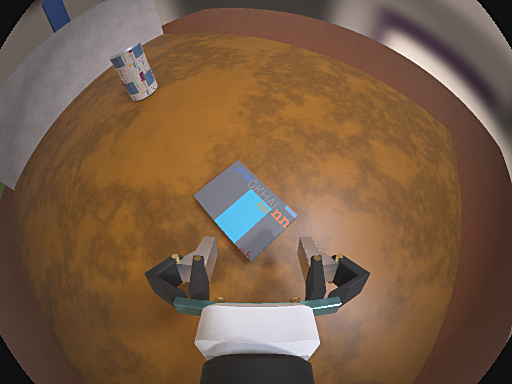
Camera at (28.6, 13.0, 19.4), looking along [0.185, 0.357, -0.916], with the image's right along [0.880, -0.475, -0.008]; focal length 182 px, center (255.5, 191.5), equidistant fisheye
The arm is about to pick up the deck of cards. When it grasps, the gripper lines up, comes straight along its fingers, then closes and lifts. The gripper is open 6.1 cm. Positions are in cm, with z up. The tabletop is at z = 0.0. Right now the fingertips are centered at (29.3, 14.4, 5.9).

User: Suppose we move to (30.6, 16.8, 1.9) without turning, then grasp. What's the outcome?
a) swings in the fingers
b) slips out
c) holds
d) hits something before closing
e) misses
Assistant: d

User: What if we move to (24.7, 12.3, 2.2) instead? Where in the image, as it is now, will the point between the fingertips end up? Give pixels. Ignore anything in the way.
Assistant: (223, 292)

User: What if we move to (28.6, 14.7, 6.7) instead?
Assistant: (246, 246)

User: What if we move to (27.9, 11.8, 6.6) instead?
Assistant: (256, 287)

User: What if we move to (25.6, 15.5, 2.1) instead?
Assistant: (216, 258)

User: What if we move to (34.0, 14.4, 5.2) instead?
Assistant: (307, 219)

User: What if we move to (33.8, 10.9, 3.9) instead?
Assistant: (321, 257)
